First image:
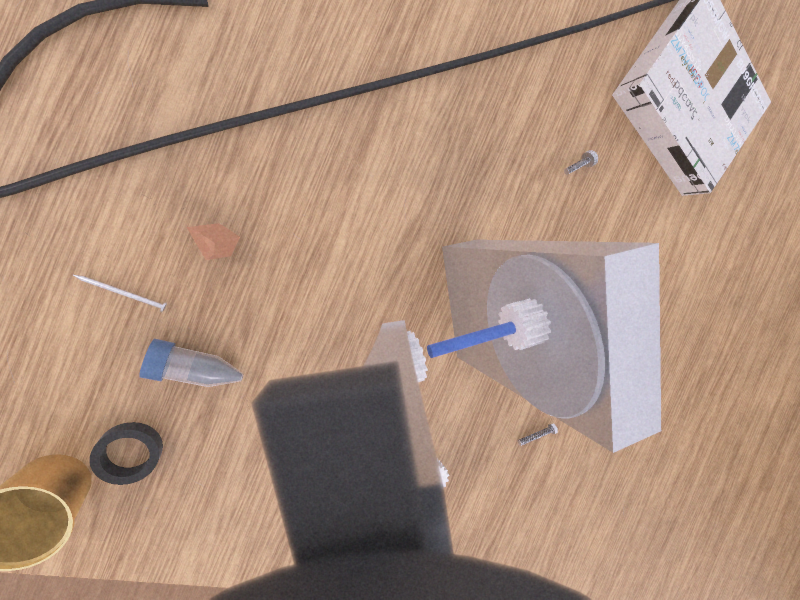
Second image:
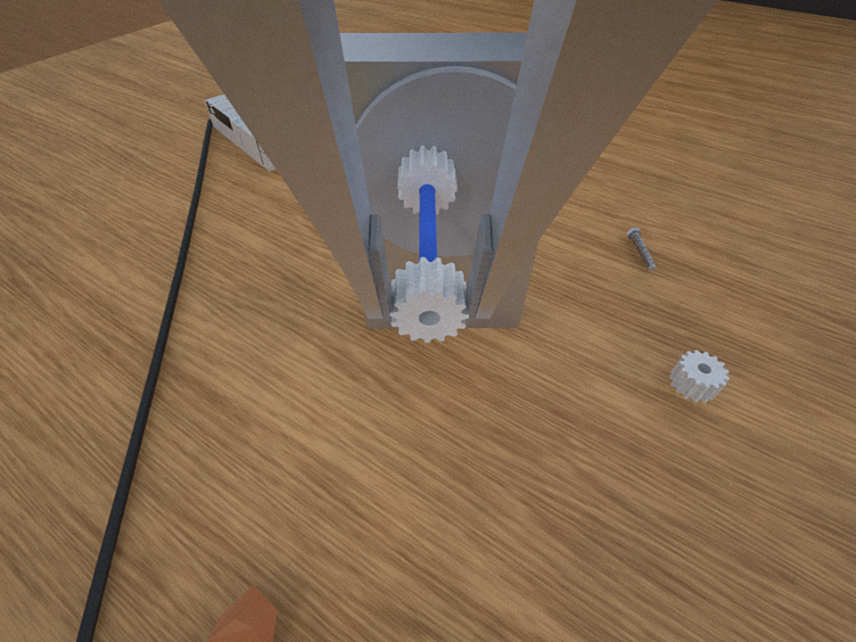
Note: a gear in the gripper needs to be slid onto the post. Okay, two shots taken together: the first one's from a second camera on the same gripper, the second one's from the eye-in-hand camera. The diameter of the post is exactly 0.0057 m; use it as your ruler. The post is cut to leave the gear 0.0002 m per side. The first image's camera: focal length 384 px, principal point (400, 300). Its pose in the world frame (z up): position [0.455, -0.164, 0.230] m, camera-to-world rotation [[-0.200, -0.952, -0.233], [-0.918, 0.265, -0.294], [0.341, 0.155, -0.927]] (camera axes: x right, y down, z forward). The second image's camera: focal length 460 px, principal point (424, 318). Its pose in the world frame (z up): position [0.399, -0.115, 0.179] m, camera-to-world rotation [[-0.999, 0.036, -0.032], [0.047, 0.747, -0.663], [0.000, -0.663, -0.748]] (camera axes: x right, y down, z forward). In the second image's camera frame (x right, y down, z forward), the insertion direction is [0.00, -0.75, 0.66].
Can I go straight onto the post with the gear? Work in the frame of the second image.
Yes. It's lined up and straight, so guide it straight on.
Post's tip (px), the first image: (429, 351)
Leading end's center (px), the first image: (416, 355)
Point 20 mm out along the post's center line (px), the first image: (386, 364)
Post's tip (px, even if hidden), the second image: (428, 270)
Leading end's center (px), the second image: (428, 285)
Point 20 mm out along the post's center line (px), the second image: (429, 319)
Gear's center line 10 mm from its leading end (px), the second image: (429, 310)
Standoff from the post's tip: 6.4 mm
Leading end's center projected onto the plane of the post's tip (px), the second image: (428, 270)
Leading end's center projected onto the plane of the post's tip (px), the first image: (429, 351)
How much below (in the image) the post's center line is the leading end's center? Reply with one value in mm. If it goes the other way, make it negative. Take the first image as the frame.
0.0
